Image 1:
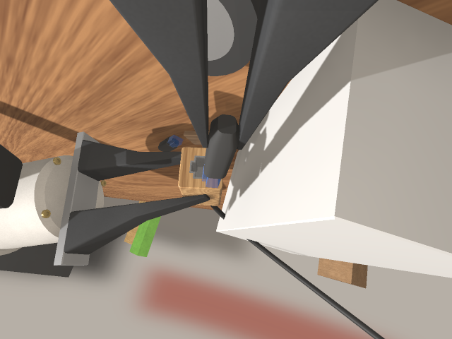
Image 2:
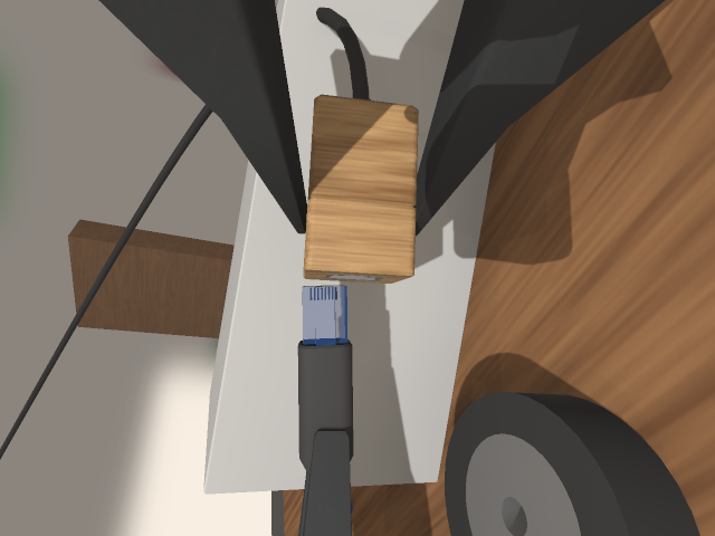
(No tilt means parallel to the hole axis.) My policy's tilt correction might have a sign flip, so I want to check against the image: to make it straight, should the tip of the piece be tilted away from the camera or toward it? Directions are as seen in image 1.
The tip should be tilted away from the camera.
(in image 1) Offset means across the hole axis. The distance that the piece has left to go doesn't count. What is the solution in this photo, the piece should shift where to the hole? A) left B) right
A
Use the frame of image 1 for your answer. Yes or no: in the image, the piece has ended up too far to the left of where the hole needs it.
No
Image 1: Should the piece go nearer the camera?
No
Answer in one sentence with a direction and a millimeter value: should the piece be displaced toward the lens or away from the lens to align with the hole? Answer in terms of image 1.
It should be displaced 8 mm away from the lens.
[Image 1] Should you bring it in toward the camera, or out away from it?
Out away from it
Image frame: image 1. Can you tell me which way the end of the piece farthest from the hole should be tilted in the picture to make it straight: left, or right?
Left
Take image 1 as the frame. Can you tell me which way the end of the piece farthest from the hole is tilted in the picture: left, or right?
Right
